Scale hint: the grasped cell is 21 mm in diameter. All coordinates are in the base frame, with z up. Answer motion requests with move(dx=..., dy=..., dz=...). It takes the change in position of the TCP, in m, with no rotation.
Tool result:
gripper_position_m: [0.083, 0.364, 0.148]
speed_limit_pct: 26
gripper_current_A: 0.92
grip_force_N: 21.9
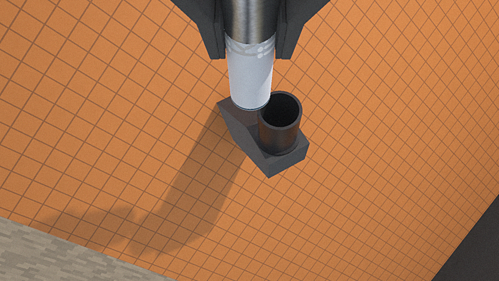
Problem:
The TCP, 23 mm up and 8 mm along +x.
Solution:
move(dx=0.008, dy=0.000, dz=0.023)
